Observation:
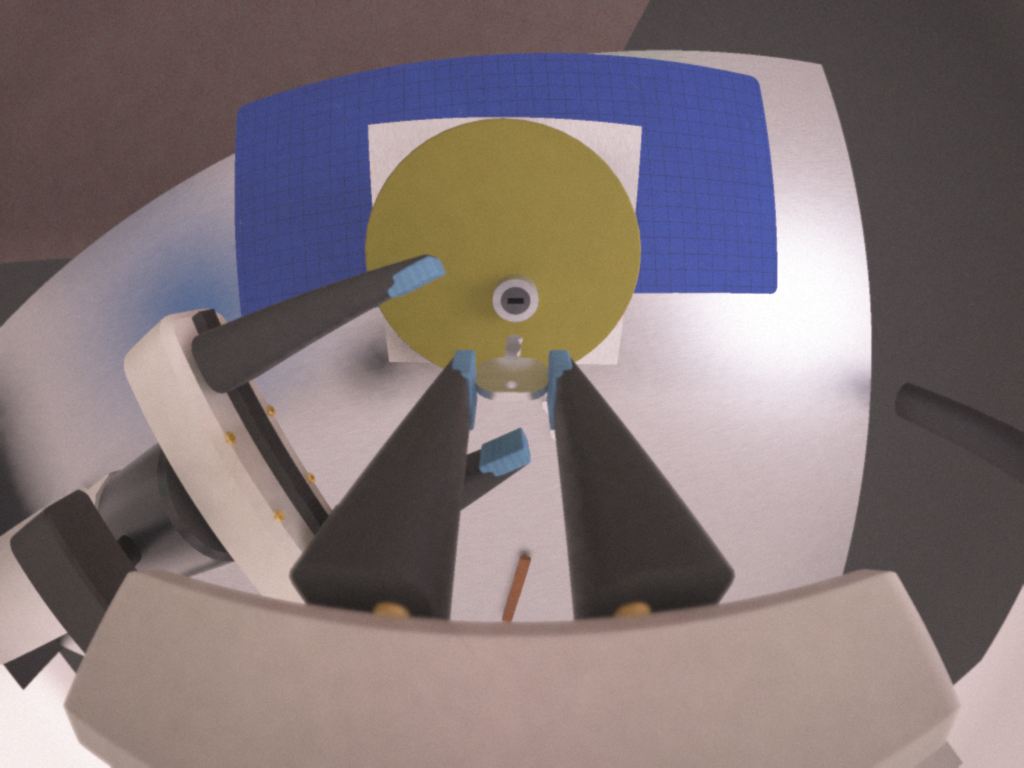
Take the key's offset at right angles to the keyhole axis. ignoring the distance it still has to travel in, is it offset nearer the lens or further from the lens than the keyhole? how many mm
further from the lens, 11.6 mm

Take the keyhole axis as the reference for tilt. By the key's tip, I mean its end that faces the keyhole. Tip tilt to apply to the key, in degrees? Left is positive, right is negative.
+1.9°

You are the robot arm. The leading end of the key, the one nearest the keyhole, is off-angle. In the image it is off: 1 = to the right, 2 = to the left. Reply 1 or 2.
1
